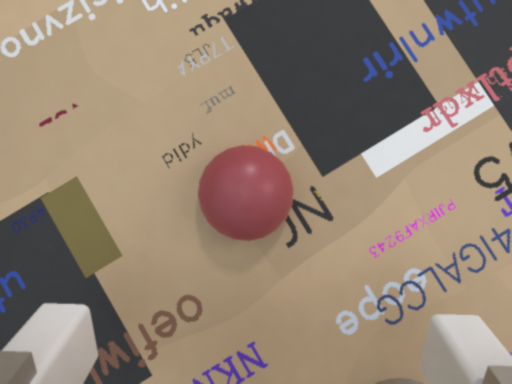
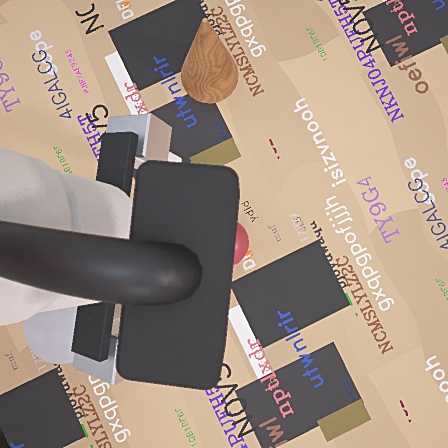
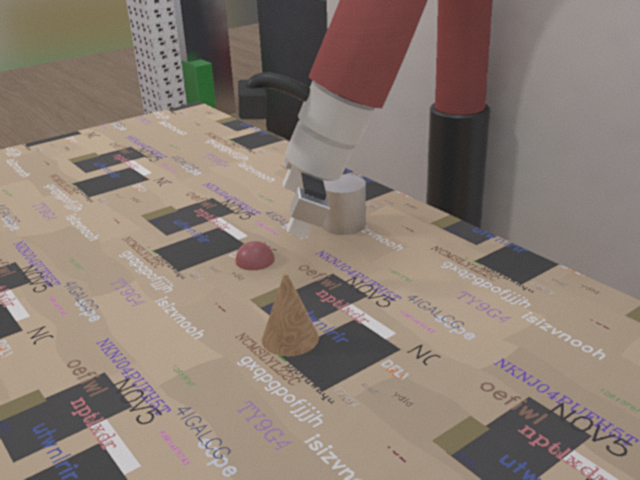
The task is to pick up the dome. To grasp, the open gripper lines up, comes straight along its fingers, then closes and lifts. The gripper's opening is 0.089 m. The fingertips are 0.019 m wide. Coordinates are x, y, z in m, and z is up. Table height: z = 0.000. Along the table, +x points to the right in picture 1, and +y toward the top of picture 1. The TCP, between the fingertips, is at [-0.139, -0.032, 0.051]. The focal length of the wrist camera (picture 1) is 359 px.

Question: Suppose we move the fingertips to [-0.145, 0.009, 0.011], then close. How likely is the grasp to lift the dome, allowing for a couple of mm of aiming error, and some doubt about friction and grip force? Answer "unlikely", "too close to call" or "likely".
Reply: too close to call

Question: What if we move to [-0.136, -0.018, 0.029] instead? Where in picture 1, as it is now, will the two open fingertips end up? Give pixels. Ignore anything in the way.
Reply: [136, 266] and [403, 273]

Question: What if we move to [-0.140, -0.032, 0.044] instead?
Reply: [104, 322] and [409, 331]

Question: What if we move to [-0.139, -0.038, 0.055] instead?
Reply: [89, 359] and [432, 369]

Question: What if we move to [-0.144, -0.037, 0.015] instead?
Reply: [126, 313] and [367, 320]

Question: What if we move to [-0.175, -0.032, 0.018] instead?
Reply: [39, 301] and [282, 308]

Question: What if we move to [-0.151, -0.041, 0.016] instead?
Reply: [106, 326] and [348, 332]
